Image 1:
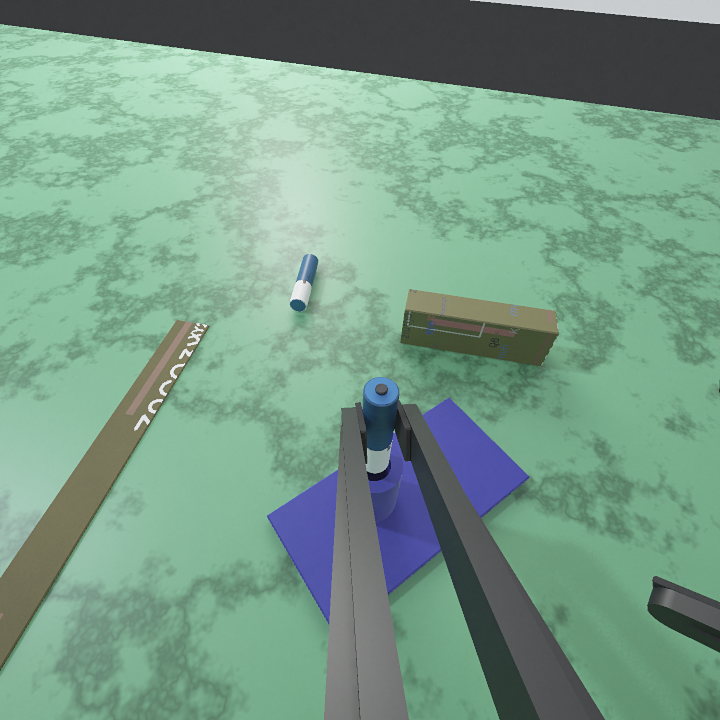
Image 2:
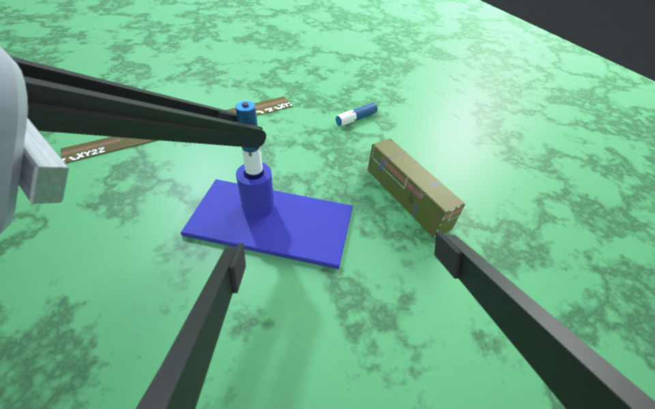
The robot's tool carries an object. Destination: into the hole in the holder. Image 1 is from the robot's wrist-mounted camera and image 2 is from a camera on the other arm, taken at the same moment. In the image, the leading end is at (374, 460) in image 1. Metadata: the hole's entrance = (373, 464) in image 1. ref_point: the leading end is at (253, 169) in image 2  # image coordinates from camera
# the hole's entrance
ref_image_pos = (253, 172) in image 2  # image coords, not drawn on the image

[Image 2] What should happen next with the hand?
It's lined up and straight, so guide it straight in.
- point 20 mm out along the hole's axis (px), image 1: (376, 437)
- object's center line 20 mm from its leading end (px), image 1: (377, 432)
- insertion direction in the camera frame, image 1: [-0.02, 0.63, 0.77]
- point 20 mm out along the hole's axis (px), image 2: (250, 146)
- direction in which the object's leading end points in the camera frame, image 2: [-0.06, 0.68, 0.73]
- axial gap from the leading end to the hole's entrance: 2.7 mm
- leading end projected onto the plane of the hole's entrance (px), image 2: (254, 172)
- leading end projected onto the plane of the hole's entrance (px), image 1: (374, 463)
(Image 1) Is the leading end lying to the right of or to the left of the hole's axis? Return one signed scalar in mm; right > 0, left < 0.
+0.2
